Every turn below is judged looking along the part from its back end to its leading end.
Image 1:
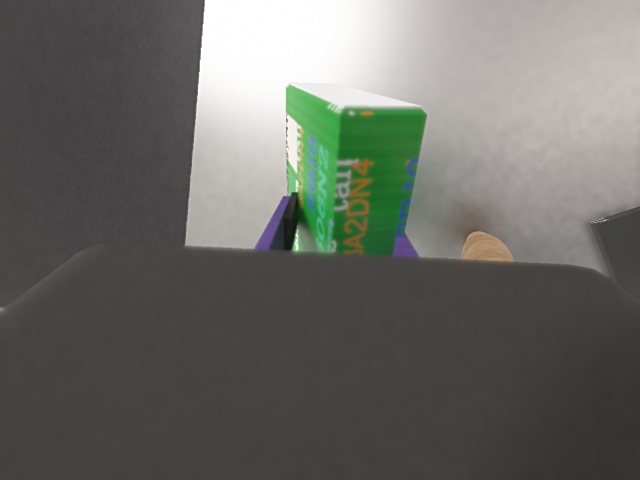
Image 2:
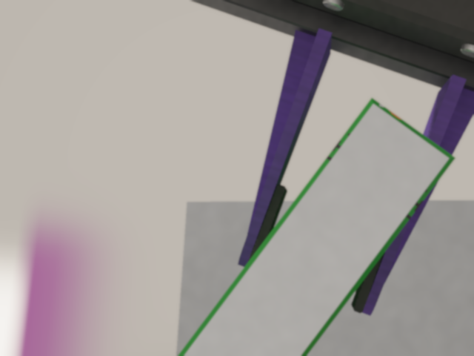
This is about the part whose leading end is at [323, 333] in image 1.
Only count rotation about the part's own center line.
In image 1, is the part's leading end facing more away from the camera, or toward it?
away
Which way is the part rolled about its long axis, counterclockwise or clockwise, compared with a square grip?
counterclockwise
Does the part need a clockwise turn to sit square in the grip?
yes
